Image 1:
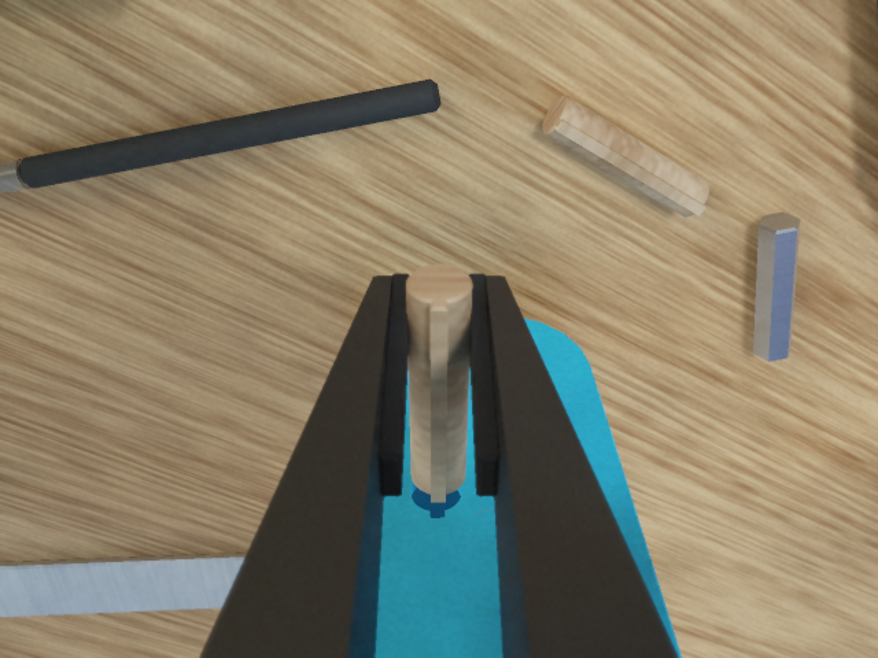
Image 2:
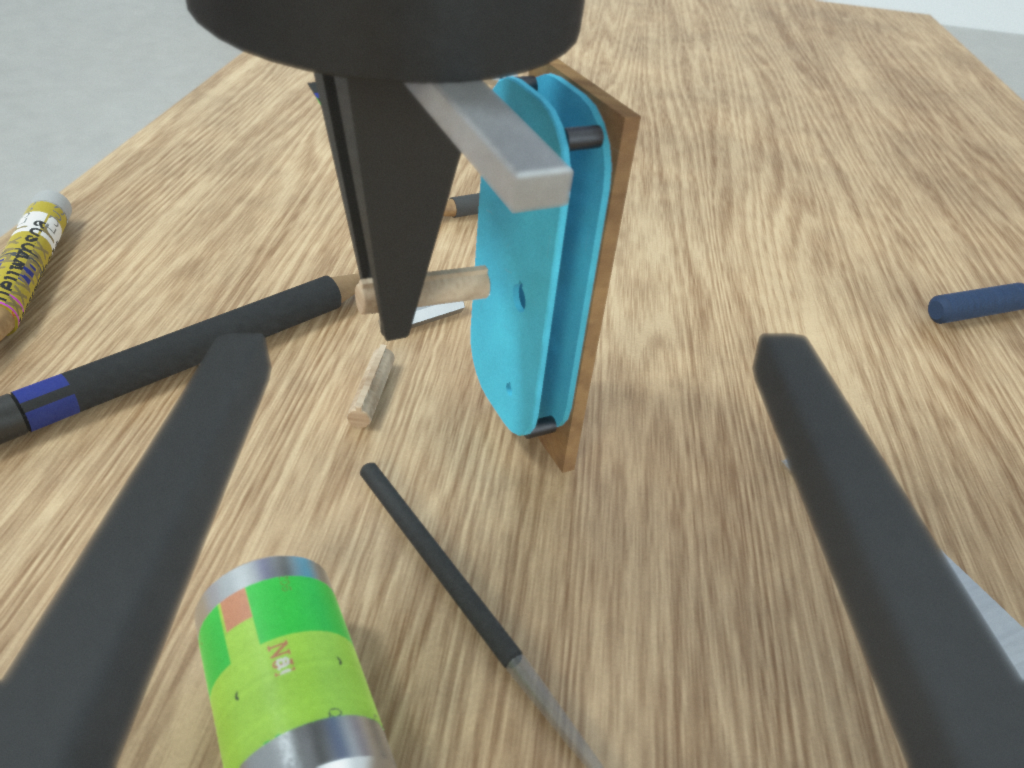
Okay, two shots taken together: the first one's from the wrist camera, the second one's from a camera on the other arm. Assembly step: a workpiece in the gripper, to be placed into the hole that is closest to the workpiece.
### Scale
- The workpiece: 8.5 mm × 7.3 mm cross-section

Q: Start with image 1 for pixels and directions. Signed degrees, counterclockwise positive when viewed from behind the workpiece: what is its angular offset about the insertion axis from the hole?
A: -3
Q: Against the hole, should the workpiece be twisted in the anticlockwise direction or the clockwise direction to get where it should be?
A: anticlockwise
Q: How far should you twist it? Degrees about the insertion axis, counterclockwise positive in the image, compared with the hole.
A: +3
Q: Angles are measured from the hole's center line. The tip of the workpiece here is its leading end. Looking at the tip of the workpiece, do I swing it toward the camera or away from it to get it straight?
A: Toward
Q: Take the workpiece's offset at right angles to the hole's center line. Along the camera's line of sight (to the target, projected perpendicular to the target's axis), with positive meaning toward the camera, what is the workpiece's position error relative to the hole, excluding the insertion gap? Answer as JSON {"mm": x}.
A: {"mm": 6.3}
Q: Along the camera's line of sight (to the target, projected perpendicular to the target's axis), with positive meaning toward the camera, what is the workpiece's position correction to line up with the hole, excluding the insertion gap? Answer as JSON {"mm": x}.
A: {"mm": -6.3}
